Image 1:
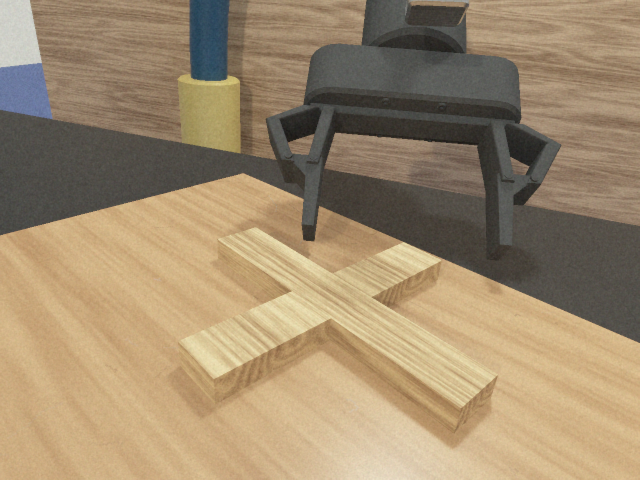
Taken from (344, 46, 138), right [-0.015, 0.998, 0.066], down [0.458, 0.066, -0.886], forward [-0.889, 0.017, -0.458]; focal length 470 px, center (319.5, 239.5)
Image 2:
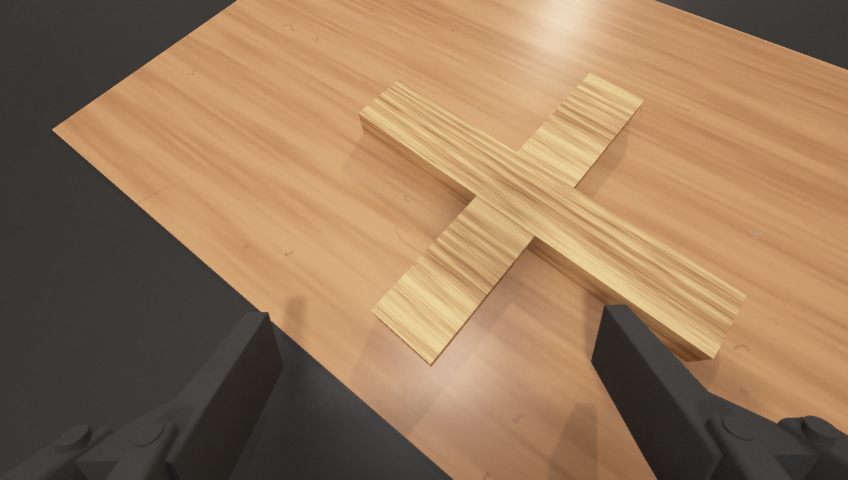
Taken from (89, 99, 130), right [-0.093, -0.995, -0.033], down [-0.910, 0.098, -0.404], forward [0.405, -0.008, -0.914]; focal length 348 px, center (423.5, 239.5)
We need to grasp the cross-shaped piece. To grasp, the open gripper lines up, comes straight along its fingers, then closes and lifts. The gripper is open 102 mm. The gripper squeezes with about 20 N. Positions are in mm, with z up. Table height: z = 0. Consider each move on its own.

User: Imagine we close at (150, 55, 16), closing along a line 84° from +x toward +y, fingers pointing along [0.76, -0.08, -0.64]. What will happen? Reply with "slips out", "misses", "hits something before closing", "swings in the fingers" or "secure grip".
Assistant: slips out

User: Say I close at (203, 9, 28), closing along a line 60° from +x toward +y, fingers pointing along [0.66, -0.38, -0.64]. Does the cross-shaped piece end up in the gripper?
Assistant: No

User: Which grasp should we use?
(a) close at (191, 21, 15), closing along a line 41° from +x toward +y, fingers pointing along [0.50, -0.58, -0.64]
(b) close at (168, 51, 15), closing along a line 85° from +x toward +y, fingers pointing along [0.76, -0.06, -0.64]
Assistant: (a)

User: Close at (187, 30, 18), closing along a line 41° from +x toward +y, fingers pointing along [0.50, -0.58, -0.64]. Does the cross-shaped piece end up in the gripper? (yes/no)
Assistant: yes

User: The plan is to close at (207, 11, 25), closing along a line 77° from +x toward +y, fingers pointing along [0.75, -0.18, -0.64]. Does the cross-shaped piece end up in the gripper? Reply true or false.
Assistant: false

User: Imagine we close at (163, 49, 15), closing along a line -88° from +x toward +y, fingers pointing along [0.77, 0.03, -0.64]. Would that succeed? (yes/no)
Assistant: no

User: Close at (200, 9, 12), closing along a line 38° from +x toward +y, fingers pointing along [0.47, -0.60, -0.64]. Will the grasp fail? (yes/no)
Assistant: no

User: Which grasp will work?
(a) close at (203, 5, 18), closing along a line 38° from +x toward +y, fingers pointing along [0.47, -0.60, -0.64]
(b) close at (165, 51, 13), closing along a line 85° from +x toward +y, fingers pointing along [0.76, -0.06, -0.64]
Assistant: (a)

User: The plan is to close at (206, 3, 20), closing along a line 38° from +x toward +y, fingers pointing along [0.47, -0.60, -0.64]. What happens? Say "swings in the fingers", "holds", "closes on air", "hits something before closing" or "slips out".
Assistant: holds

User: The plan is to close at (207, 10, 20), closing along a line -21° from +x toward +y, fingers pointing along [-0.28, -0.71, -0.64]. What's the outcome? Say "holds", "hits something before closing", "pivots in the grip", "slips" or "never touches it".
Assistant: hits something before closing

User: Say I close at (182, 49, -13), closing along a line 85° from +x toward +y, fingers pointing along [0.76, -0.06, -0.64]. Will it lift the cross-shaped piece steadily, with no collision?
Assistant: No

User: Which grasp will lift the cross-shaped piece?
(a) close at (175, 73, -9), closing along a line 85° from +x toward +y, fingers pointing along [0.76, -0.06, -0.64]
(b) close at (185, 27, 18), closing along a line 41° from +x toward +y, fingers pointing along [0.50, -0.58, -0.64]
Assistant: (b)
